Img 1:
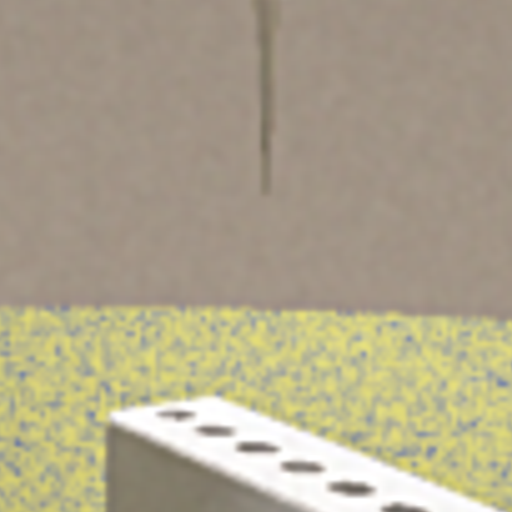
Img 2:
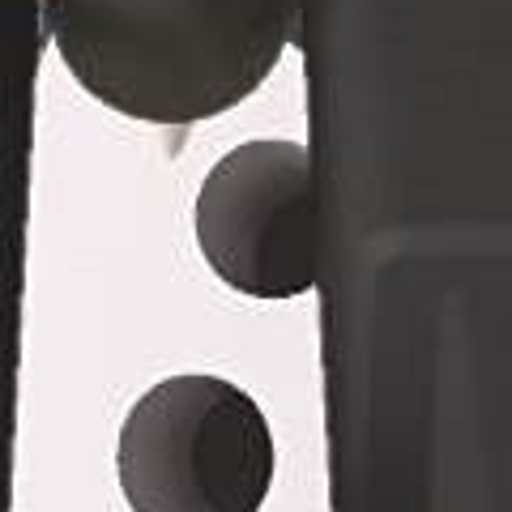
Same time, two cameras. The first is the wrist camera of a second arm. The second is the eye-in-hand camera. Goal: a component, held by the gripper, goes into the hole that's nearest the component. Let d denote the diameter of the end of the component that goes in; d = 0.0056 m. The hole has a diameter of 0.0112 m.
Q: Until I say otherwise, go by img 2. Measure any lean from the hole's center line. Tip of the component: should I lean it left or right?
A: Right.

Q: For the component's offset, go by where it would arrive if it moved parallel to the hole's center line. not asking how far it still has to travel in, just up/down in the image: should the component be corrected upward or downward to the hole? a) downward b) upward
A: b

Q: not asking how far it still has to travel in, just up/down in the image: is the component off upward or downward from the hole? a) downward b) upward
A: a
